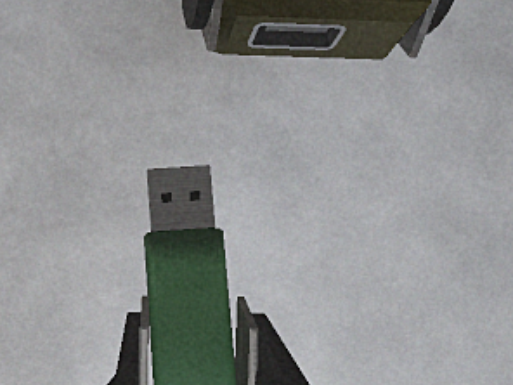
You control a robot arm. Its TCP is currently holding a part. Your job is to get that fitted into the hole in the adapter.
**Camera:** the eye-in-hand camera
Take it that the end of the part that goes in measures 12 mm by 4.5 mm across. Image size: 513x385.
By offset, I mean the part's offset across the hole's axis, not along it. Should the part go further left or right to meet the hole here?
right
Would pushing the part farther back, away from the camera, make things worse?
Yes
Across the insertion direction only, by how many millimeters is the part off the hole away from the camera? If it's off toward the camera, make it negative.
+24.7 mm
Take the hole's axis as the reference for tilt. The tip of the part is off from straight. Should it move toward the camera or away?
away
